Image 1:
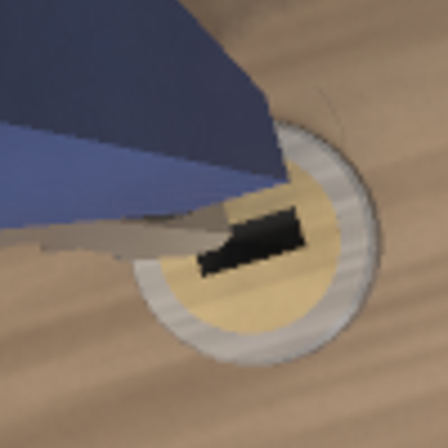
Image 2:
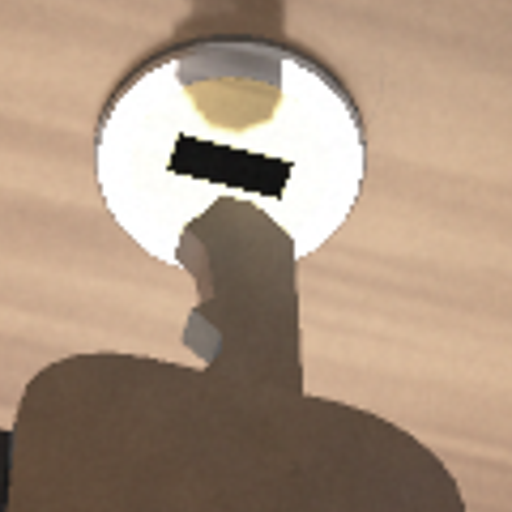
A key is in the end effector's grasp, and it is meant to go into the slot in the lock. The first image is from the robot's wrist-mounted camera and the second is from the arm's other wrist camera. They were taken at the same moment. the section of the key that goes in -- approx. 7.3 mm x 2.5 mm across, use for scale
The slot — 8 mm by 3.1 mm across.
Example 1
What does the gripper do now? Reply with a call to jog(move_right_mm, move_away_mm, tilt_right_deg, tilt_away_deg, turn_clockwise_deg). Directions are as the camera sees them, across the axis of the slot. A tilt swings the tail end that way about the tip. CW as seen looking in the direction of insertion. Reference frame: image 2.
jog(-0.1, 0.2, 0, 0, 0)
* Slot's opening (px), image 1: (248, 242)
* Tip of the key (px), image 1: (201, 234)
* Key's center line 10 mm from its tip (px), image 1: (114, 226)
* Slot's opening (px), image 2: (230, 166)
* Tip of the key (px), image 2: (231, 213)
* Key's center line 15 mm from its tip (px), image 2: (234, 351)
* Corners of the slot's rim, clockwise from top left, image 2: (178, 131), (295, 161), (280, 199), (165, 170)
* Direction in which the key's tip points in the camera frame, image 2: [0.00, -0.58, 0.81]
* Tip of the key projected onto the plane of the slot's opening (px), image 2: (231, 163)
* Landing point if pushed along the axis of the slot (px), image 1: (248, 239)
